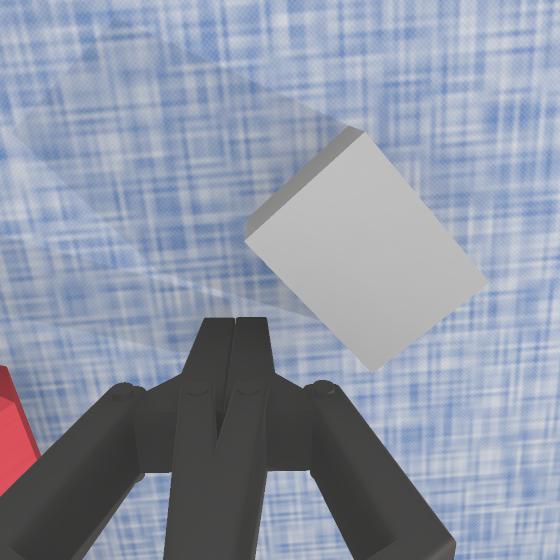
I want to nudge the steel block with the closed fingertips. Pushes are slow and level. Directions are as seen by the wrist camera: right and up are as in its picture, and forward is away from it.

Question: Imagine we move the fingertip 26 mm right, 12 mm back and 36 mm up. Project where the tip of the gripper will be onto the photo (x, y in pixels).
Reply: (334, 204)

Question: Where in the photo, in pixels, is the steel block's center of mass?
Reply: (360, 247)

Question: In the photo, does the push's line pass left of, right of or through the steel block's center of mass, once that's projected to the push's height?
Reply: Left of it

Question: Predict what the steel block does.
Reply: It slides, and turns clockwise by about 40° (seen from above).
